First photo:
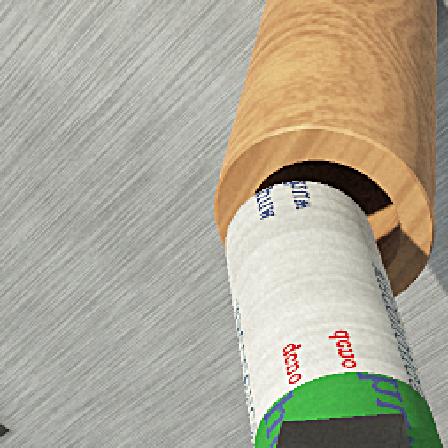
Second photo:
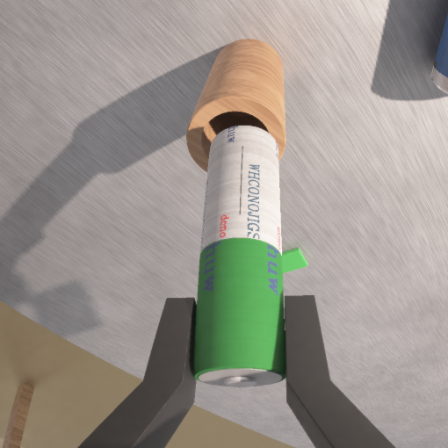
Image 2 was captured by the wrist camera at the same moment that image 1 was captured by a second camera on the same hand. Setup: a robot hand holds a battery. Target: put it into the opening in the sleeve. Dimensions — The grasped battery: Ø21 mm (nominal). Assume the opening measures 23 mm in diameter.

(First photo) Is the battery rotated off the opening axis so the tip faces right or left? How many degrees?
13° left
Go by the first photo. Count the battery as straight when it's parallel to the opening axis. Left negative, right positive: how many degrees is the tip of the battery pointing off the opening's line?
-13°
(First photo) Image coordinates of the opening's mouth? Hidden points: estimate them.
(325, 229)
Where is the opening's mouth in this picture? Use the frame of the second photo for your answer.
(235, 141)
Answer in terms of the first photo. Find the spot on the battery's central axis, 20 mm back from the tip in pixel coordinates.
(321, 335)
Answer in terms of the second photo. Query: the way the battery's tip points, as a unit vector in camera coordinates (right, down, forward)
[-0.04, -0.92, 0.39]
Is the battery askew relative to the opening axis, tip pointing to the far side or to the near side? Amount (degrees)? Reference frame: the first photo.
6° to the far side
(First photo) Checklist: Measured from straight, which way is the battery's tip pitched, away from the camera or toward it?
The tip is pitched 6° away from the camera.
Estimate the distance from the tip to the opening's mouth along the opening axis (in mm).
9
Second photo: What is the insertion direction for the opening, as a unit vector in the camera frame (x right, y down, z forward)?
[-0.02, -0.80, 0.60]
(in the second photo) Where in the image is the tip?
(244, 149)
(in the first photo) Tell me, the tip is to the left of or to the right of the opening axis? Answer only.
Left
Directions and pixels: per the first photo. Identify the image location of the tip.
(300, 247)
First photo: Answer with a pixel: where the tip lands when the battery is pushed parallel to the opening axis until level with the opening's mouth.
(306, 210)
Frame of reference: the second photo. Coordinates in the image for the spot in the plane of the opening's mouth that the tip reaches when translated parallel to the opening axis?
(245, 135)
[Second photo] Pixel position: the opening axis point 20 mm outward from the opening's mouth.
(230, 175)
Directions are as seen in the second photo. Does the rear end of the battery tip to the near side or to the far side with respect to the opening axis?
Far side
